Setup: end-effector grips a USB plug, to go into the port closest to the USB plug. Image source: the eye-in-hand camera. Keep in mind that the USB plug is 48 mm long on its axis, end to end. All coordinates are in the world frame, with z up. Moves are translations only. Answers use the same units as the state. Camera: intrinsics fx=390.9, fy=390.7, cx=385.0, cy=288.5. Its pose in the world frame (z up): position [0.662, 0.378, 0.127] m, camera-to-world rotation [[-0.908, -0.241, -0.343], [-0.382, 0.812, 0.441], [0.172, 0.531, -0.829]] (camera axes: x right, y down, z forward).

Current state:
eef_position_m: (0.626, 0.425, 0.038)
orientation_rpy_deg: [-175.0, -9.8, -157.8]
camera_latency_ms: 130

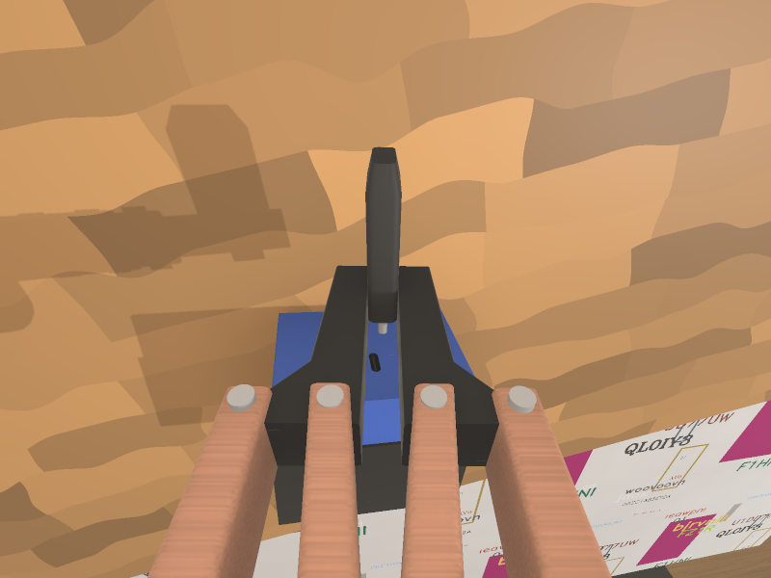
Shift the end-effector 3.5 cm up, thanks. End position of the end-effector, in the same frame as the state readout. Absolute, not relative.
(0.626, 0.425, 0.073)

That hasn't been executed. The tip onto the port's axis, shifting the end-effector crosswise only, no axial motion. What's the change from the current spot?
(0.000, 0.000, -0.007)
